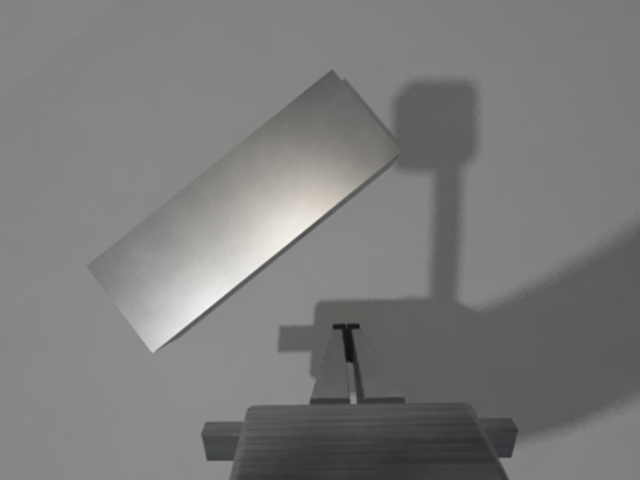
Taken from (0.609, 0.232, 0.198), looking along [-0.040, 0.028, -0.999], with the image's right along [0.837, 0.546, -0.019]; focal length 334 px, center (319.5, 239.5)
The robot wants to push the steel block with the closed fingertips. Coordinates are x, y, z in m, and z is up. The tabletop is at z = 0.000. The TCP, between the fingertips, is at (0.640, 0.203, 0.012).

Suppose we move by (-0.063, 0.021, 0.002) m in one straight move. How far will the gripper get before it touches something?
About 0.049 m

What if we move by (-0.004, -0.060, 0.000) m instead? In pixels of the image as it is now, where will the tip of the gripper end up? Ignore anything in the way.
(280, 419)

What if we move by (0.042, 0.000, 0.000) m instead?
(411, 373)
